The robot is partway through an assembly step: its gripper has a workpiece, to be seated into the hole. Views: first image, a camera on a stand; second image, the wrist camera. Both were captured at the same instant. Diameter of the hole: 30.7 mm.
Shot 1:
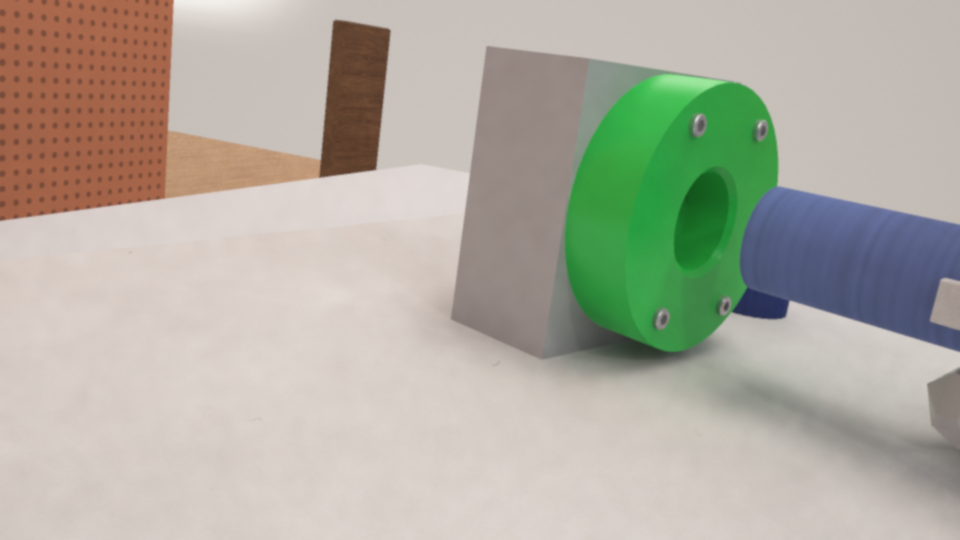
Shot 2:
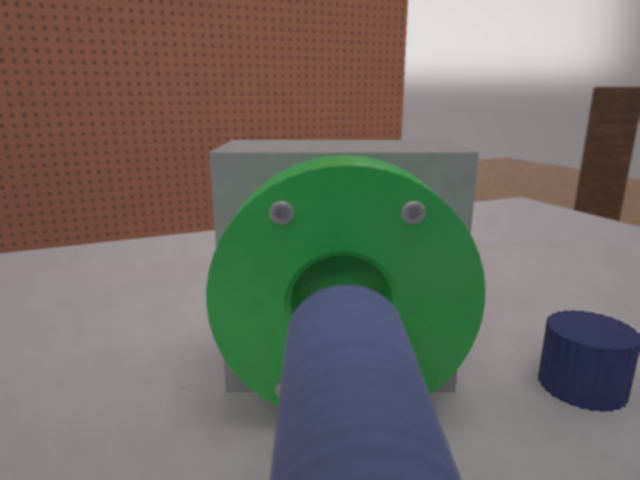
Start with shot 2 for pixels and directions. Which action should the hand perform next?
It's lined up and straight, so slide it straight in.
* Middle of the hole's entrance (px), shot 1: (706, 222)
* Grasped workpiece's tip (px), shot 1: (767, 238)
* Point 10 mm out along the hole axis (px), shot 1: (736, 230)
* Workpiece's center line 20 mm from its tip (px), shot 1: (835, 256)
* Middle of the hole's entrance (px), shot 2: (341, 306)
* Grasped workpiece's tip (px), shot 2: (345, 339)
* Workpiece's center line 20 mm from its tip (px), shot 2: (350, 385)
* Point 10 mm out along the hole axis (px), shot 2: (343, 321)
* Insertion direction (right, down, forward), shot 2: [0.00, -0.30, 0.96]
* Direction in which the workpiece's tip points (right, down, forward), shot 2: [-0.01, -0.30, 0.95]
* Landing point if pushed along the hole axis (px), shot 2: (341, 306)
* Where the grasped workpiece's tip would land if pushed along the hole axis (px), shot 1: (706, 222)
